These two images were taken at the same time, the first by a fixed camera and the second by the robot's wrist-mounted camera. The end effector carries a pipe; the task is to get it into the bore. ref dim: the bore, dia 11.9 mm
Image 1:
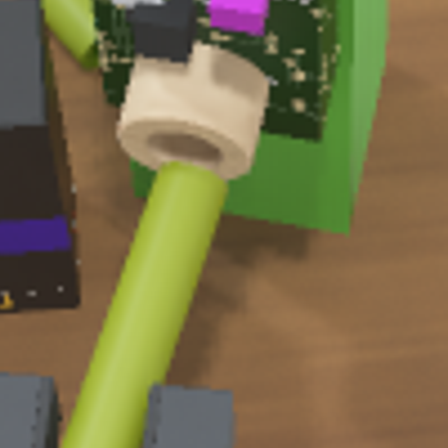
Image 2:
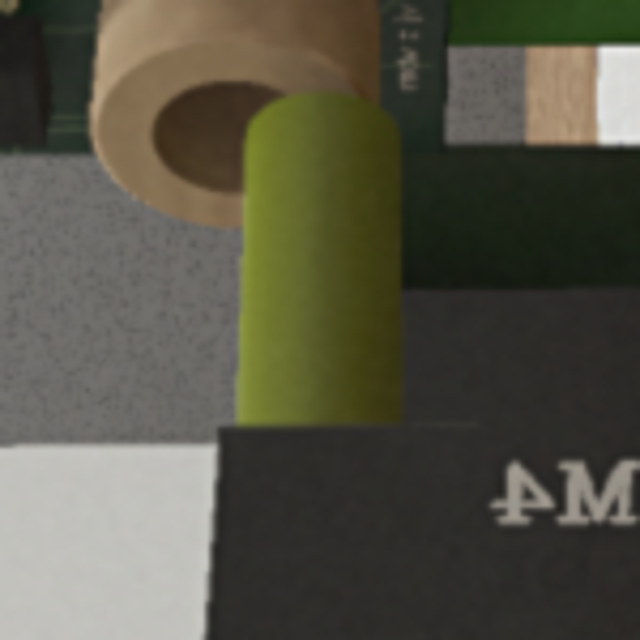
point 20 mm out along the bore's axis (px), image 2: [225, 363]
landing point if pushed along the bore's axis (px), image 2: [323, 124]
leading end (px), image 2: [323, 140]
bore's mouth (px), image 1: [184, 150]
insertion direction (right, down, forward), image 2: [-0.01, -0.81, 0.59]
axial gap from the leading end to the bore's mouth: 1.5 mm
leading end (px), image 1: [193, 180]
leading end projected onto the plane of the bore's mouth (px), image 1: [195, 171]
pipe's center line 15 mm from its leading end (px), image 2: [320, 319]

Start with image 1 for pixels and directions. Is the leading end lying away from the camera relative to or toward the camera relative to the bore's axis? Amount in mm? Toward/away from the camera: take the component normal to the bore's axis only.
6.0 mm away

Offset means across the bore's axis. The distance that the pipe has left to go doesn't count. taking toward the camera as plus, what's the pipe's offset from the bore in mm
-6.0 mm
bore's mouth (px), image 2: [235, 139]
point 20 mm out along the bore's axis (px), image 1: [154, 272]

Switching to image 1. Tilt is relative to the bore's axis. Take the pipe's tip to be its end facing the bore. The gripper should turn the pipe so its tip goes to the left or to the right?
So the tip goes to the left.

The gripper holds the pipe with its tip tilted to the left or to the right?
The tip is tilted to the right.

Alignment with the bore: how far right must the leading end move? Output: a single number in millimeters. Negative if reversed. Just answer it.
-2.4

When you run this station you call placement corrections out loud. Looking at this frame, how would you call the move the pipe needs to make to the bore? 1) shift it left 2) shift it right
1

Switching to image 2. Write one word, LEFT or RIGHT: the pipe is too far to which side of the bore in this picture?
RIGHT

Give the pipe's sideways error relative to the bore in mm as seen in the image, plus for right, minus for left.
+6.2 mm

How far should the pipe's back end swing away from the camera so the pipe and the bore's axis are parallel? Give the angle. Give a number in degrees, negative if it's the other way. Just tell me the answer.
-5
